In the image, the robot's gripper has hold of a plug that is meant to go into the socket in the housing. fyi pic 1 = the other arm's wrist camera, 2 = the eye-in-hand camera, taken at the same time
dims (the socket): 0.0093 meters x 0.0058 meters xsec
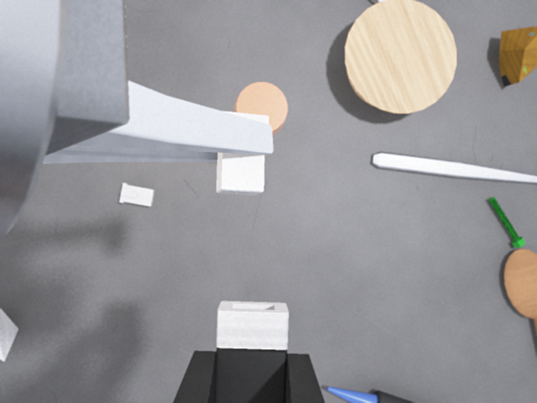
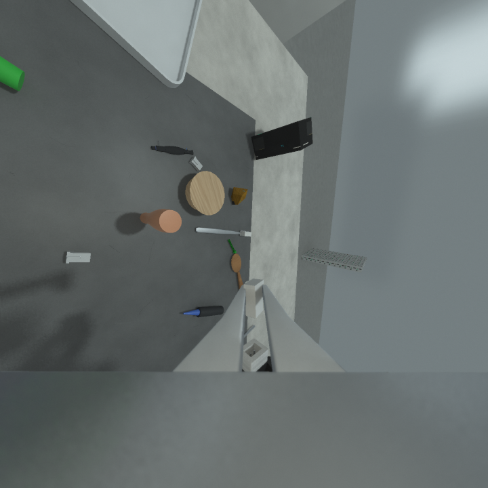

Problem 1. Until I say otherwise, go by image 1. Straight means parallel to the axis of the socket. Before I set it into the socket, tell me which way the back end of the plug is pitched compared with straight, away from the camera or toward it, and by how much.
Away from the camera by 6°

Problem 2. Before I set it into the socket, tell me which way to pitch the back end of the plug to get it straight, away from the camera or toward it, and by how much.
Toward the camera by 6°

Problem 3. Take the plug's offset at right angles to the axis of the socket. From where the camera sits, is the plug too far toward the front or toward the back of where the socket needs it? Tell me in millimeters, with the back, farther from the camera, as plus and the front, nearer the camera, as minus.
-2.6 mm

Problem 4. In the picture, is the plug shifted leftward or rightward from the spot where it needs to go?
It's shifted leftward.
